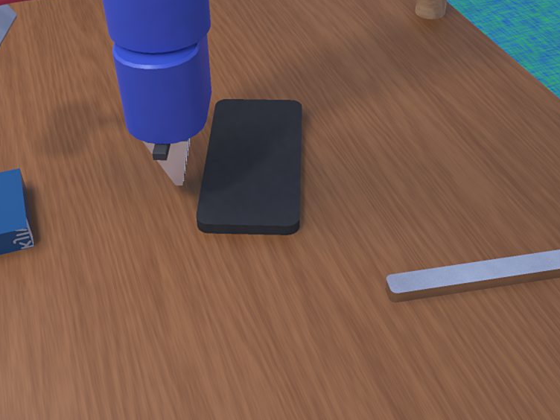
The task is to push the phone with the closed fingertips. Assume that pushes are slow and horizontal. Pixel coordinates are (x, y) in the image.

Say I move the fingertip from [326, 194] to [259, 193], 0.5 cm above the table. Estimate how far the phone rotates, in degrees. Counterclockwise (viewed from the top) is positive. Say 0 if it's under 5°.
-18

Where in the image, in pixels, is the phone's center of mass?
[253, 160]
